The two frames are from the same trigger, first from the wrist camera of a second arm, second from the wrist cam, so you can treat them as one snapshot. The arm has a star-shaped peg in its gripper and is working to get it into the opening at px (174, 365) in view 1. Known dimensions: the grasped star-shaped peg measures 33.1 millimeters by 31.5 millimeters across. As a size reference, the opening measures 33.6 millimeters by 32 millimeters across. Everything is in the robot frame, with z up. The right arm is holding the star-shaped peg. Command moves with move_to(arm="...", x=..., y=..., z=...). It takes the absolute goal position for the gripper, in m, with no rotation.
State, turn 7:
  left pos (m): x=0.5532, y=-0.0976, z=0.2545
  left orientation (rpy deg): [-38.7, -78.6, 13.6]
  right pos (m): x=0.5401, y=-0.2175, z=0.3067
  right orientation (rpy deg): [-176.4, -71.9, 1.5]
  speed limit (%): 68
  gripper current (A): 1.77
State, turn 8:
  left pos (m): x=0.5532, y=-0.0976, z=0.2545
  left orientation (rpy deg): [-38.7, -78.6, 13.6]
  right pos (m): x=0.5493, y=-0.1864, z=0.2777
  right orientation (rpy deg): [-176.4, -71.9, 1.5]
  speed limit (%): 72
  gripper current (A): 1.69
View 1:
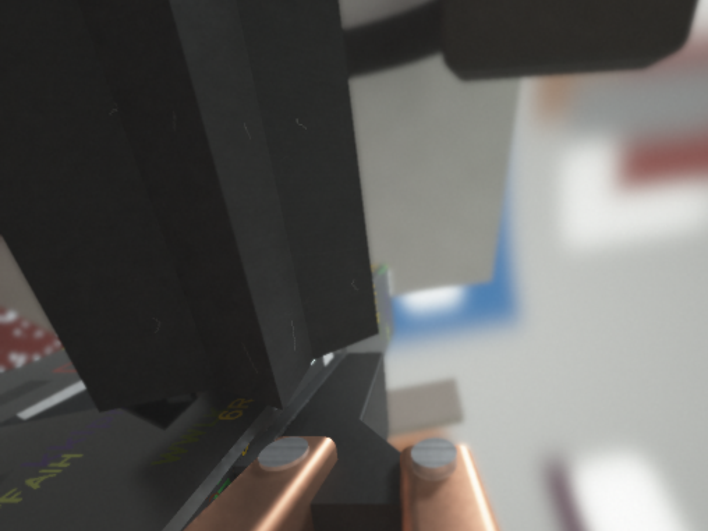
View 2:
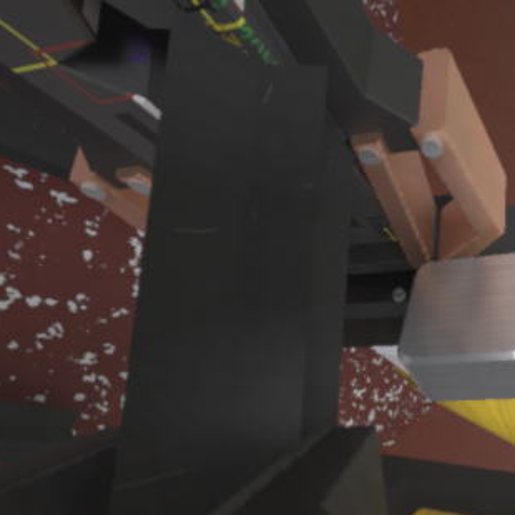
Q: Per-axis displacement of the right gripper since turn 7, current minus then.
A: x=0.0092, y=0.0311, z=-0.0290
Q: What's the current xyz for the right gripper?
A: x=0.5493, y=-0.1864, z=0.2777
